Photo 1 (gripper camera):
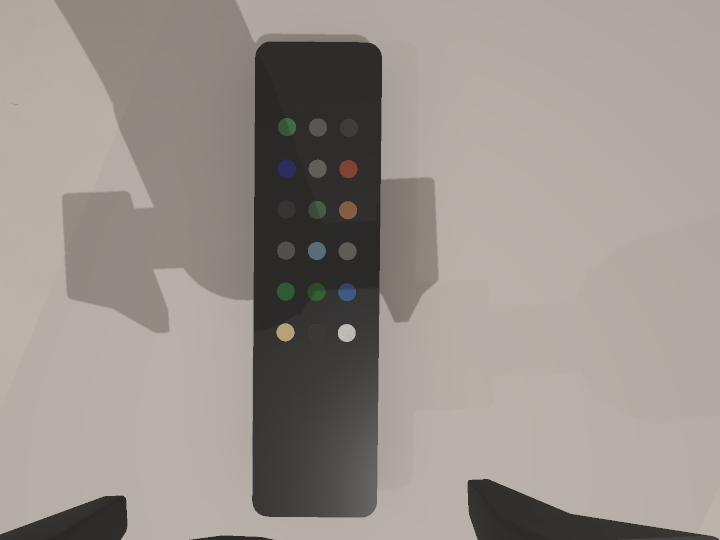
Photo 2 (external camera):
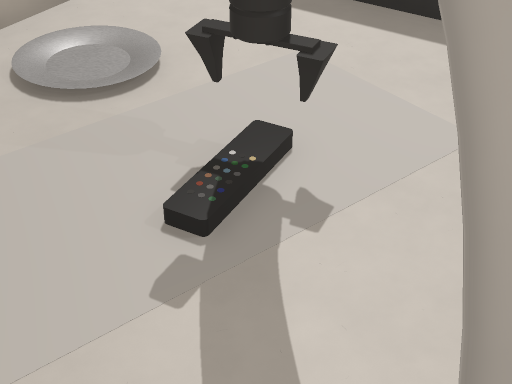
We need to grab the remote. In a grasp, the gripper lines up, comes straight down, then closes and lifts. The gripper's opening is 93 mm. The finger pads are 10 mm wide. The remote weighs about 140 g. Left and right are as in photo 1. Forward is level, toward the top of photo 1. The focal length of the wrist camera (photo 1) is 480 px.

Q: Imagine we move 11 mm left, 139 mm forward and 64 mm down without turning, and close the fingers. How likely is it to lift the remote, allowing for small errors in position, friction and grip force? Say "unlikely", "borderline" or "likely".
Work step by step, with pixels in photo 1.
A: Open fingertips: (174, 83) and (406, 73)
Their height above the table: 14 mm
Way in: clear.
The fingers overlap it by 6 mm from their tips.
Width at the pads: 49 mm
Once gripped, the pads press on it head-on.
Weight: about 140 g
Center of mass: (318, 280), 82 mm horizontally from the middle of where it's gripped
The pads can hold that.
Answer: likely
